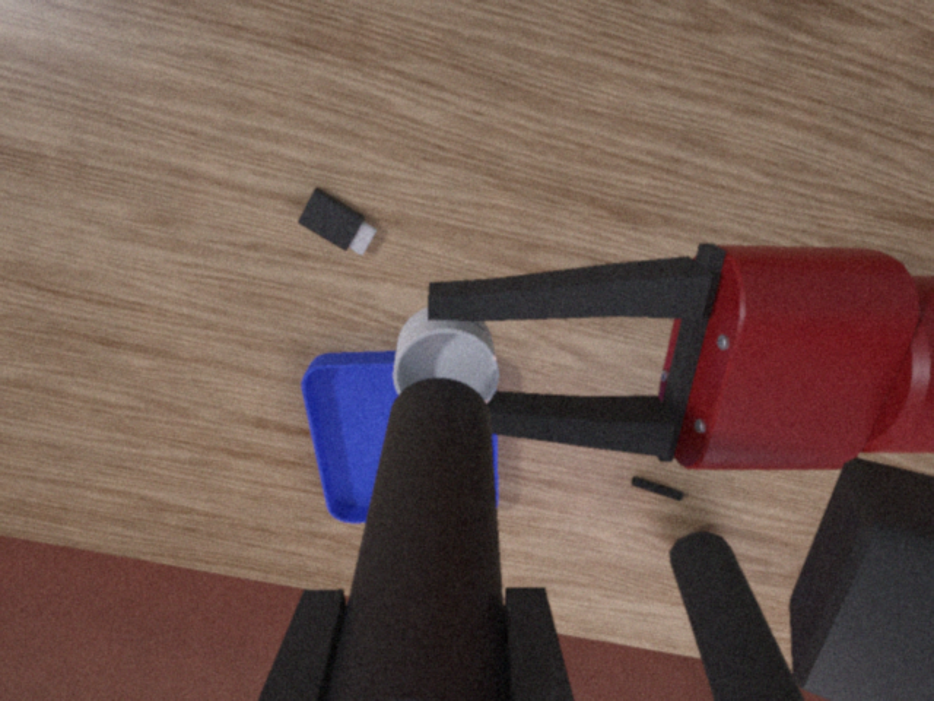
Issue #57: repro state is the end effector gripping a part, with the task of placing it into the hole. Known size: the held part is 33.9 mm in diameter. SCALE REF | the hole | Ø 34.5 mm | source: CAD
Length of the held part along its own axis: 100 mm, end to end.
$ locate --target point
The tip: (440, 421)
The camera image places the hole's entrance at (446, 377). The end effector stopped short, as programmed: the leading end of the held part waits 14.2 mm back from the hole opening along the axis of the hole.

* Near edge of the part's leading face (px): (439, 377)
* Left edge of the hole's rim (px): (396, 377)
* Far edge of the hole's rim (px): (446, 418)
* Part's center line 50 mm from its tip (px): (431, 536)
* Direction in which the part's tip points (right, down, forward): [0.00, -0.46, 0.89]
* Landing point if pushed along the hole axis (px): (440, 398)
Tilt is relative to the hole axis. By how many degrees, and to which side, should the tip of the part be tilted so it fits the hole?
3° to the left
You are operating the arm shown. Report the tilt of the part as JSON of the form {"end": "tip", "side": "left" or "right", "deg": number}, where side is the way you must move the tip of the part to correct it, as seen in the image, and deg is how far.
{"end": "tip", "side": "left", "deg": 3}
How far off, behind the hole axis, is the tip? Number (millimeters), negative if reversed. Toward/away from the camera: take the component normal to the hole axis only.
8.7
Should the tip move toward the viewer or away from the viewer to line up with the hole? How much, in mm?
Toward, 8.7 mm
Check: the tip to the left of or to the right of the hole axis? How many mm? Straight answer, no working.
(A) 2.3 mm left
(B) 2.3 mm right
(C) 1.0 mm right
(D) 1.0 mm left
A
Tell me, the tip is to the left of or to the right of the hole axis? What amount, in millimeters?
Left, 2.3 mm
